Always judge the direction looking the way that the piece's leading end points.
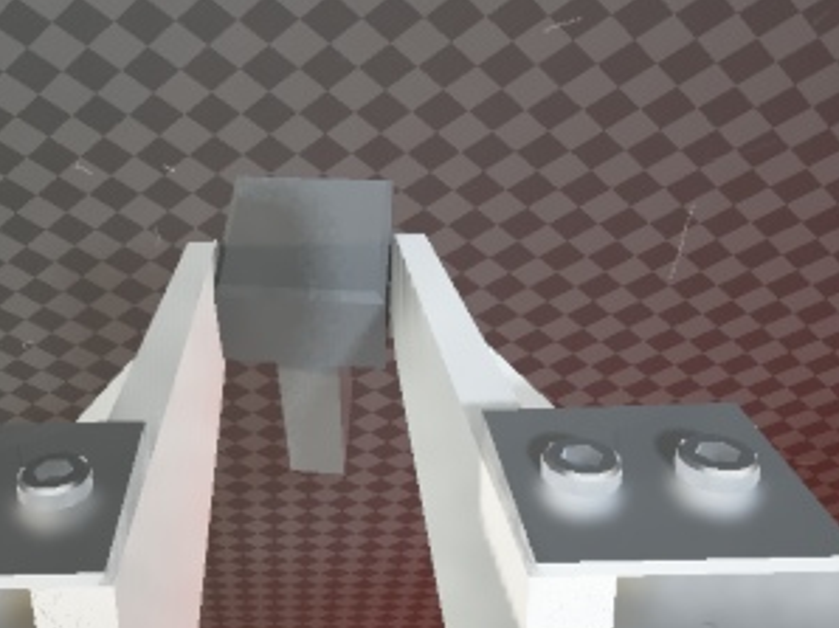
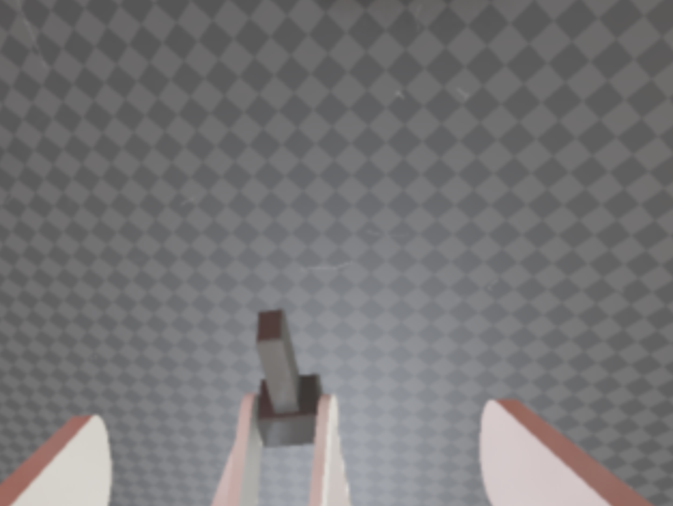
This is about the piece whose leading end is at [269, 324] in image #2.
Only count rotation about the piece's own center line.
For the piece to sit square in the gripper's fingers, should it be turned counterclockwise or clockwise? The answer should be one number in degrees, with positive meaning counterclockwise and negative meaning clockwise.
8
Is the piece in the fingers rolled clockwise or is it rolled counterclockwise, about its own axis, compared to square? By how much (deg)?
clockwise, 8 degrees
